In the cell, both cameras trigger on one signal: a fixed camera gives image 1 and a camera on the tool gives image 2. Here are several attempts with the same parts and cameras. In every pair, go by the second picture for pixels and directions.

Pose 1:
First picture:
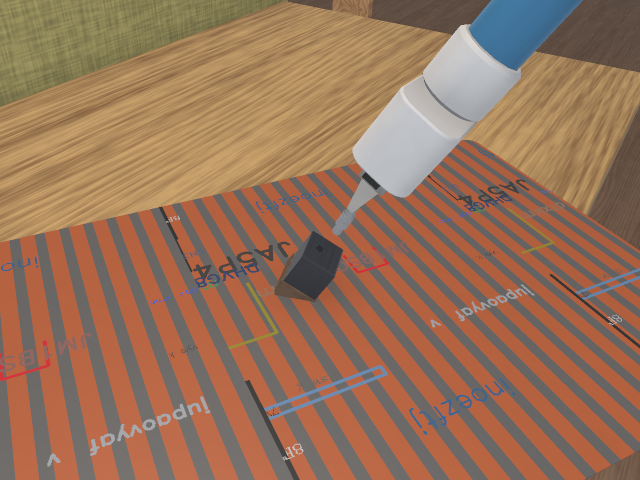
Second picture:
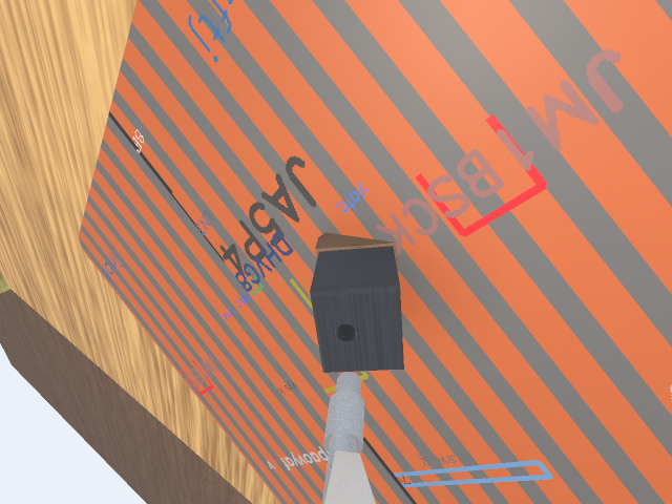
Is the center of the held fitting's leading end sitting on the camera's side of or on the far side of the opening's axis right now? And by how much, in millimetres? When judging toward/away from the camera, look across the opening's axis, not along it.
far side, 0.2 mm

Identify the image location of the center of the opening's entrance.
(346, 332)

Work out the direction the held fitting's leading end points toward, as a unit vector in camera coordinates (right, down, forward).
[0.10, -0.46, 0.88]

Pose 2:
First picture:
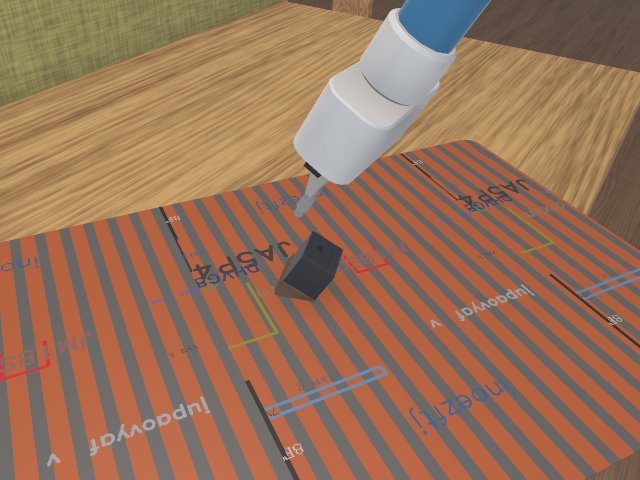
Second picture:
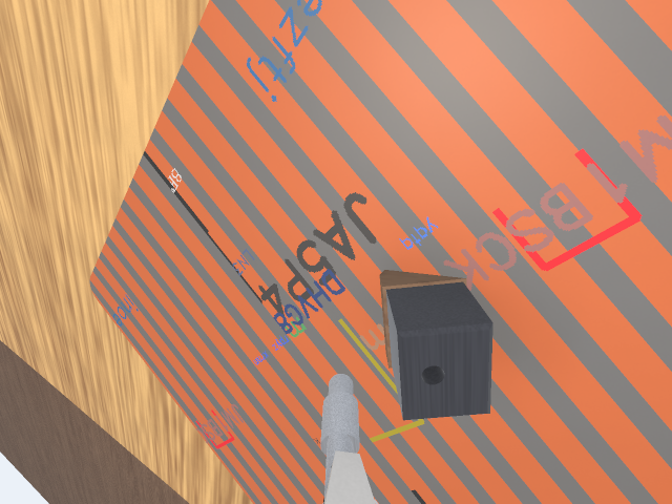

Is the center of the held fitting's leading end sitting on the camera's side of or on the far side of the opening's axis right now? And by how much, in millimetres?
camera's side, 12.1 mm

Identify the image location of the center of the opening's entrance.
(433, 375)

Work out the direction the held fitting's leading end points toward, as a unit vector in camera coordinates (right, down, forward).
[0.02, -0.44, 0.90]

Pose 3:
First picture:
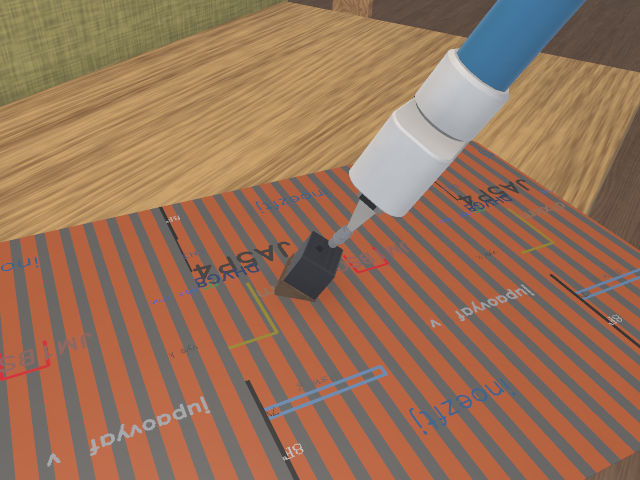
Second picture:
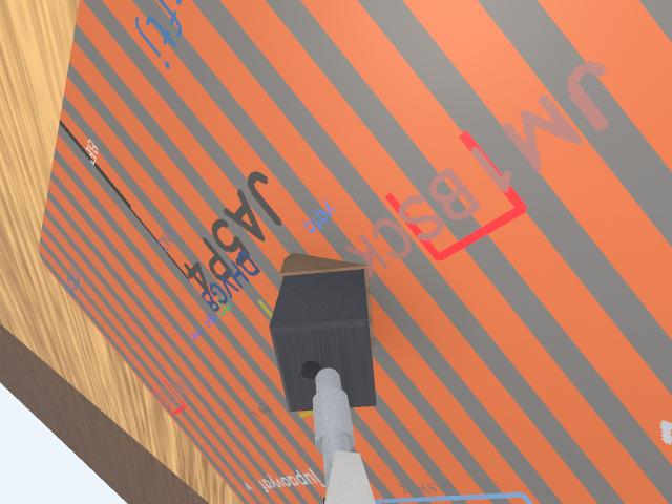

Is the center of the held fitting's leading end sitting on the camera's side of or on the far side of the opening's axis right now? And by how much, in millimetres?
camera's side, 5.1 mm

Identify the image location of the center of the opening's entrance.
(311, 370)

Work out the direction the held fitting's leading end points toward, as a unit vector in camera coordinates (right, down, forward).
[-0.11, -0.50, 0.86]

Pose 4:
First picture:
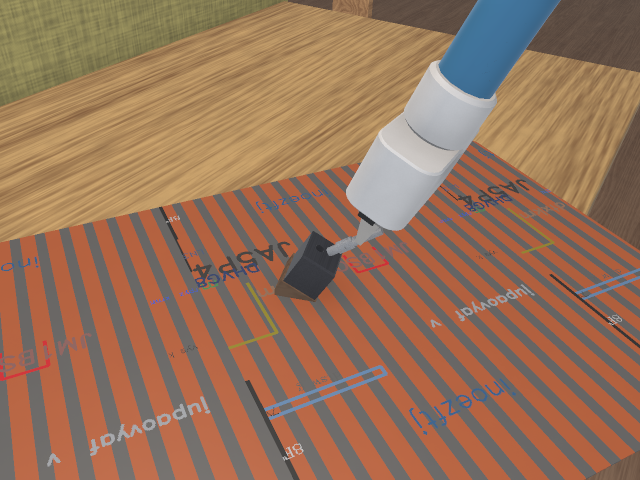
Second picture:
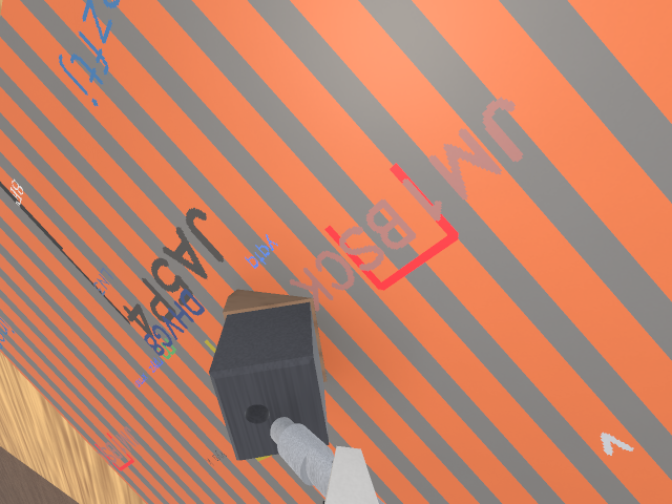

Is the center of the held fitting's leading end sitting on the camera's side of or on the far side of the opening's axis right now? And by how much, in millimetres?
far side, 1.5 mm

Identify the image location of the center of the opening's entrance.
(257, 414)

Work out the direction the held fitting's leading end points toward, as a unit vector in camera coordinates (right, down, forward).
[-0.55, -0.05, 0.83]

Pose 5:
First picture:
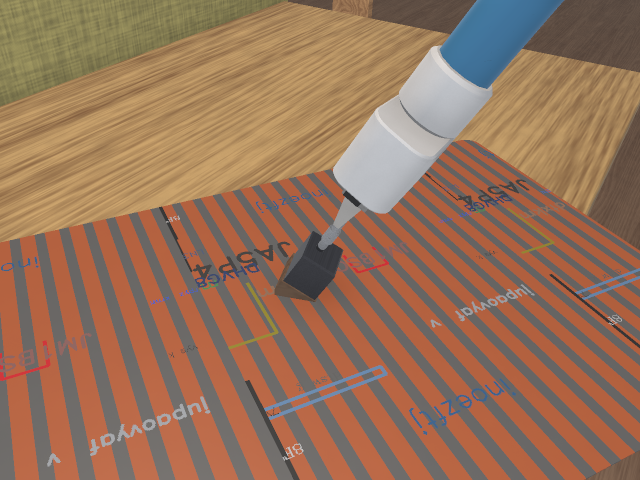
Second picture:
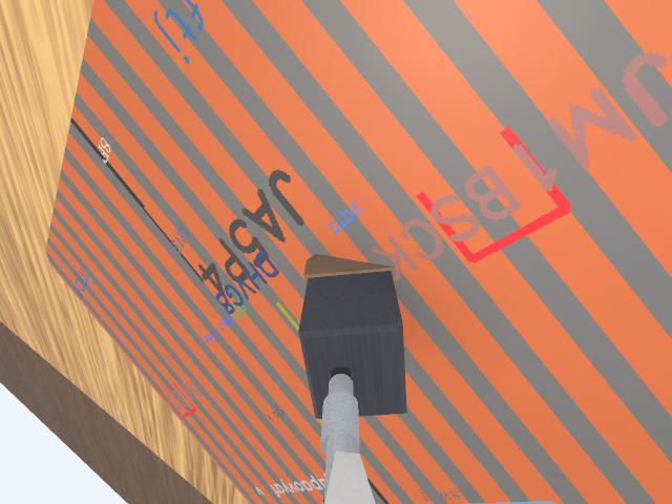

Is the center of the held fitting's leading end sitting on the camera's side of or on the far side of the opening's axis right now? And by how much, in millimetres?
0.0 mm

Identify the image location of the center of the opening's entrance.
(341, 376)

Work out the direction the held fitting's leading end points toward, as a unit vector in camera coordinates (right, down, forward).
[0.02, -0.44, 0.90]
